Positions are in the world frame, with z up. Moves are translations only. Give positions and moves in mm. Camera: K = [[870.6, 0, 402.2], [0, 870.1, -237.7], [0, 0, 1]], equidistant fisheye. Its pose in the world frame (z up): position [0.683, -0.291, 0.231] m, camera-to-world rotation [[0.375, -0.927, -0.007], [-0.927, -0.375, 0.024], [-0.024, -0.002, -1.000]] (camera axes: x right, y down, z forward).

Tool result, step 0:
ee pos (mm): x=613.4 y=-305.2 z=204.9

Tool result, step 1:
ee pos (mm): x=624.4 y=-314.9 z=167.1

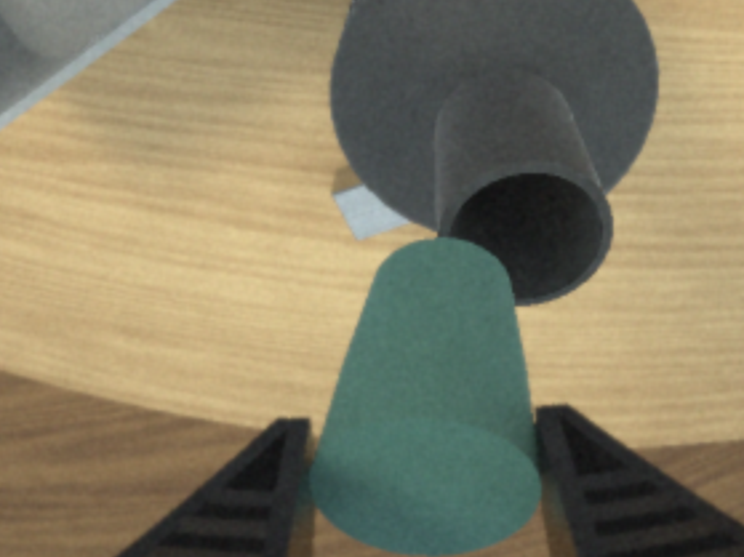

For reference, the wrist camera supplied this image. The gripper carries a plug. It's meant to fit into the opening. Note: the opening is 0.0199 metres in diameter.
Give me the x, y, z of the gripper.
x=624.4 y=-314.9 z=167.1
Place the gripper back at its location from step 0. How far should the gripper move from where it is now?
x=-11.0 y=9.7 z=37.8
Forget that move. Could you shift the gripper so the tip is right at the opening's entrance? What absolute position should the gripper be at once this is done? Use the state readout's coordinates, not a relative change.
x=631.0 y=-324.1 z=158.6
